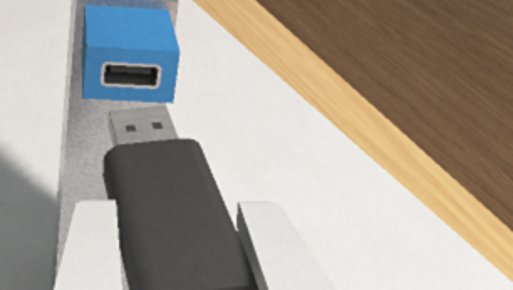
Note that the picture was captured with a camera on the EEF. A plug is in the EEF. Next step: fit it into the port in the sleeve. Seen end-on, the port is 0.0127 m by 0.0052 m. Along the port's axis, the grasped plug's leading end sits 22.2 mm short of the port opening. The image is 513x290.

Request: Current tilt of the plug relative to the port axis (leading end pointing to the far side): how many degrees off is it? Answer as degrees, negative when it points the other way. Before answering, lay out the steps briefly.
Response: Leading end at [136, 115]
30 mm back along its center line: [178, 243]
If it were straight, that would be at [153, 232]
The difference has a component of 15.7 px to the far side
At about 4.79 px/mm, that's 15.7 / 4.79 = 3.3 mm
Its rear end leans asin(3.3 / 30) = 6° that way, so its leading end points to the near side
Answer: -6

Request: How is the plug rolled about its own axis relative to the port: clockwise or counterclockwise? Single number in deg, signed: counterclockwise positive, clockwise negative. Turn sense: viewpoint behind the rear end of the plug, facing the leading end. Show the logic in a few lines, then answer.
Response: Across its leading end, its midline runs from [107, 118] to [165, 112]
Matched to the port, that would run from [108, 116] to [165, 114]
So it's rolled about 4° counterclockwise
Answer: +4

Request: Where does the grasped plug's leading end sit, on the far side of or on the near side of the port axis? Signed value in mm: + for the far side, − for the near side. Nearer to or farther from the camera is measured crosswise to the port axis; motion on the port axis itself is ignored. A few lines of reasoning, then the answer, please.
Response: Leading end at [136, 115], port at [130, 75]
Gap along the axis ≈ 22.2 mm
Pushed straight in, it lands at [128, 55]
Its miss has a component of 19.8 px to the near side
Scale that way ≈ 3.67 px/mm
Offset = 19.8 / 3.67 = 5.4 mm
Answer: -5.4

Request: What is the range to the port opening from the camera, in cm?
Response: 16.8 cm
